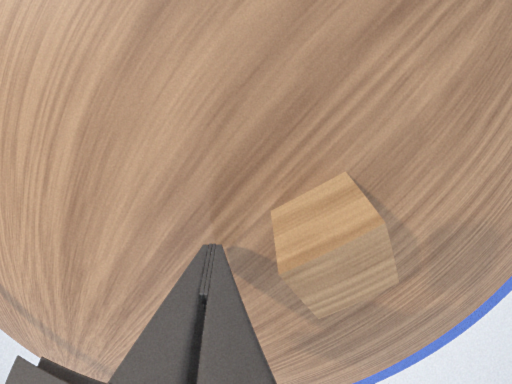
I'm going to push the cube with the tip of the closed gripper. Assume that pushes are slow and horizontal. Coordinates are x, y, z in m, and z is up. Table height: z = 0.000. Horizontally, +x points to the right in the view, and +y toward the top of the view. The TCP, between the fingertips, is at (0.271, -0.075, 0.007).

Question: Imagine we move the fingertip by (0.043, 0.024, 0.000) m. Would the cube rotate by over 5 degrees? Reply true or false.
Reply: true

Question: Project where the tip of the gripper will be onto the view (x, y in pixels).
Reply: (304, 216)

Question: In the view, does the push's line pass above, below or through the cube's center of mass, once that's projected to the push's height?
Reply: Above it

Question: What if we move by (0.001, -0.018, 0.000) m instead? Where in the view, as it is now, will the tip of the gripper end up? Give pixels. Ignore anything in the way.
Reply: (219, 278)

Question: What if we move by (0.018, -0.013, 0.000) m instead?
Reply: (249, 272)

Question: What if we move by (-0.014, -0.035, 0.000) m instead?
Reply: (199, 295)

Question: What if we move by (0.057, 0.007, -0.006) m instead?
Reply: (325, 236)

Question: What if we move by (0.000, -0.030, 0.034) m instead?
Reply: (215, 341)

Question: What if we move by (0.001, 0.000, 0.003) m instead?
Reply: (216, 261)
